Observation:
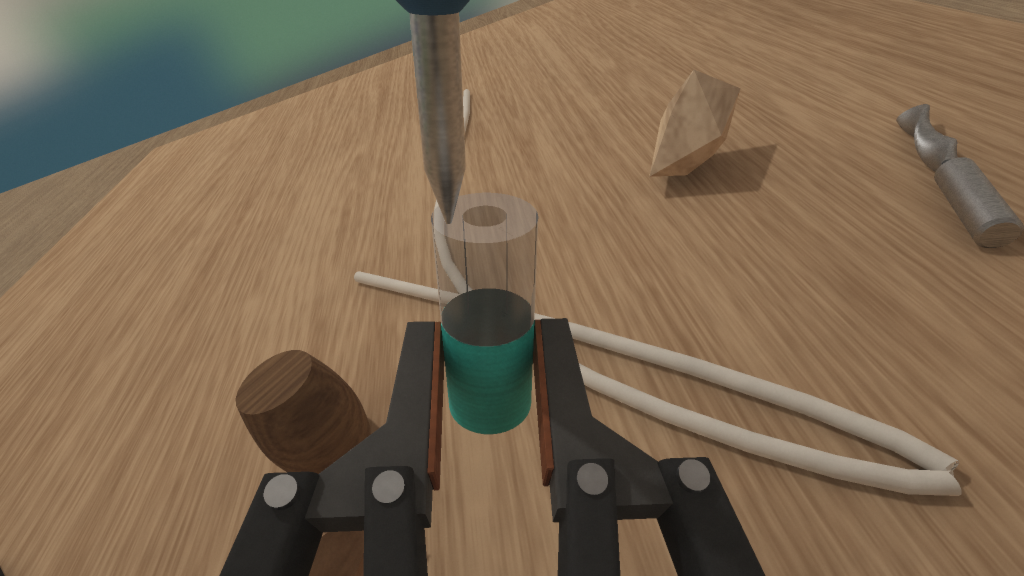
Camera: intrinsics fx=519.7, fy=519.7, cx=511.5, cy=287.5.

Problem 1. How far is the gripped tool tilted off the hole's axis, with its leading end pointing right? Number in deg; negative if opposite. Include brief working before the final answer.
Leading end at (448, 222)
20 mm back along its center line: (438, 79)
If it were straight, that would be at (438, 79)
The difference has a component of 0.8 px right
At about 8.15 px/mm, that's 0.8 / 8.15 = 0.1 mm
Its tail end leans asin(0.1 / 20) = 0° that way
Answer: 0
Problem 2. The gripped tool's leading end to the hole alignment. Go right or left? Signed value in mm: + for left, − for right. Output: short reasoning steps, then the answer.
Leading end at (448, 222), hole at (484, 215)
Gap along the axis ≈ 2.5 mm
Pushed straight in, it lands at (449, 237)
Its miss has a component of 36.0 px left
Scale that way ≈ 6.5 px/mm
Offset = 36.0 / 6.5 = 5.5 mm
Answer: -5.5
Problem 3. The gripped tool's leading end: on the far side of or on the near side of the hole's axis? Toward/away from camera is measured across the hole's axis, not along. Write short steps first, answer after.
Leading end at (448, 222), hole at (484, 215)
Gap along the axis ≈ 2.5 mm
Pushed straight in, it lands at (449, 237)
Its miss has a component of 20.4 px to the near side
Scale that way ≈ 3.15 px/mm
Offset = 20.4 / 3.15 = 6.5 mm
Answer: near side
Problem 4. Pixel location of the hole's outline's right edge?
(507, 214)
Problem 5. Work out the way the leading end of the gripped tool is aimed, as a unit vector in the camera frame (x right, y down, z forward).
[-0.01, 0.81, 0.59]
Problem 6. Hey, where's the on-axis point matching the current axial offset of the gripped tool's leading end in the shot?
(484, 201)
